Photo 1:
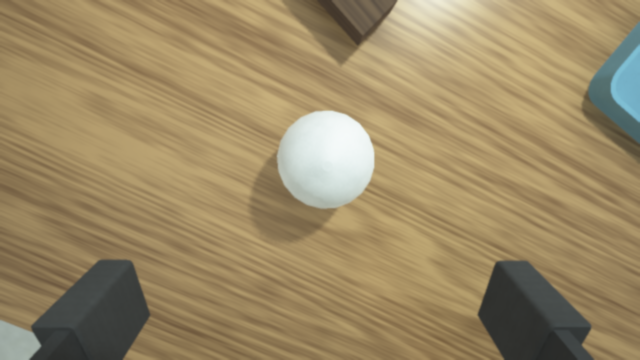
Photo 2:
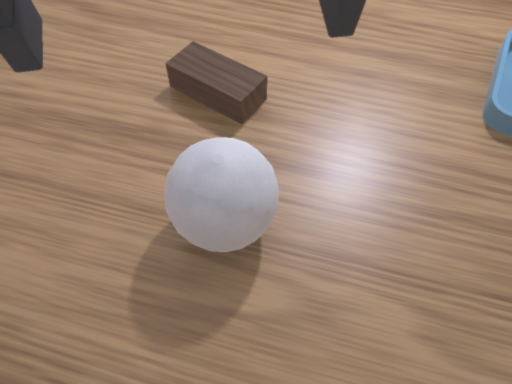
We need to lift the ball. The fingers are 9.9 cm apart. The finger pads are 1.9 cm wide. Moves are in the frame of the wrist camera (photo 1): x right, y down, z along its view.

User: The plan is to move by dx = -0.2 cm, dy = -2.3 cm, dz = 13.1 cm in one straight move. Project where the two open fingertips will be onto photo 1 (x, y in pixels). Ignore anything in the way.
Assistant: (249, 191) and (381, 192)

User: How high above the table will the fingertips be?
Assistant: 4.3 cm

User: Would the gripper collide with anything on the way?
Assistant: No.
